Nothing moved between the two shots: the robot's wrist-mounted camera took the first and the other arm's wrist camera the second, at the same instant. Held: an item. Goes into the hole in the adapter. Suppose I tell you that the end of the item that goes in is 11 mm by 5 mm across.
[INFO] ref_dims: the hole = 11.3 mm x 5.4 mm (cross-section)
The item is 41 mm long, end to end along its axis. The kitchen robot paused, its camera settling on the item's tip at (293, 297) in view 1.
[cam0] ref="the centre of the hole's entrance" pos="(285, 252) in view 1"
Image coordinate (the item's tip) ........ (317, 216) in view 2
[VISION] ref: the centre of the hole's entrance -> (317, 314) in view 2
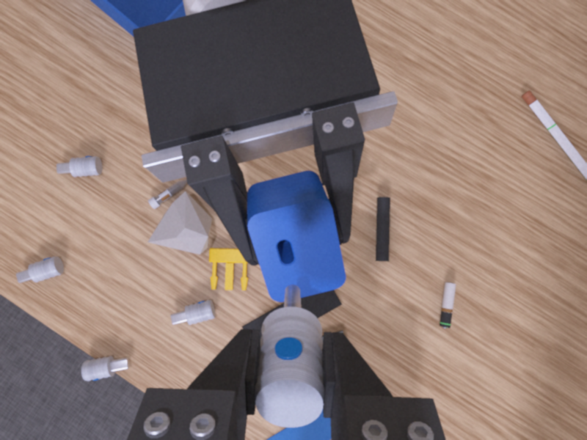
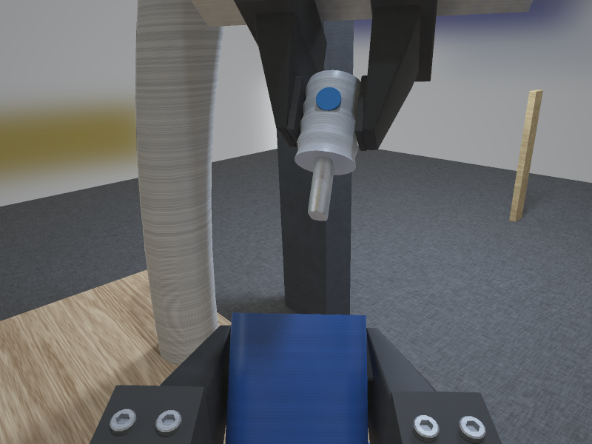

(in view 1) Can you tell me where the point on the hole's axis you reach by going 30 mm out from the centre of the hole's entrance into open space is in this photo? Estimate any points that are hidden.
(293, 302)
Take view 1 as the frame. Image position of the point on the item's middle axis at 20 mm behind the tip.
(291, 341)
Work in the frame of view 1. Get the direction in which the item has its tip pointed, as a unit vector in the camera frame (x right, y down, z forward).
[0.02, -0.49, 0.87]
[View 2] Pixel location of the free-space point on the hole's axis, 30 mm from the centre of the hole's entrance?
(317, 207)
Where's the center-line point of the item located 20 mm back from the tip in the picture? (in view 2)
(326, 151)
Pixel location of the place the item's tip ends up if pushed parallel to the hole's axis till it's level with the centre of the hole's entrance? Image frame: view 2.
(317, 314)
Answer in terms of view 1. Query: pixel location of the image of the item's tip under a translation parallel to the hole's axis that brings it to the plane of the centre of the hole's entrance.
(285, 252)
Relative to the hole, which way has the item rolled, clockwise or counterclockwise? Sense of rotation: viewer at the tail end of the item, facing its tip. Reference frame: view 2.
Clockwise
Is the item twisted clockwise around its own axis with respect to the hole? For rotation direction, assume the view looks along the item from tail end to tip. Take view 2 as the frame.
Yes
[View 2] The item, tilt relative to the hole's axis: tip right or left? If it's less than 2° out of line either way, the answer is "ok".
Left
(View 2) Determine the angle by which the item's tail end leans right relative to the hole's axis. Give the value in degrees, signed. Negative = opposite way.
7.3
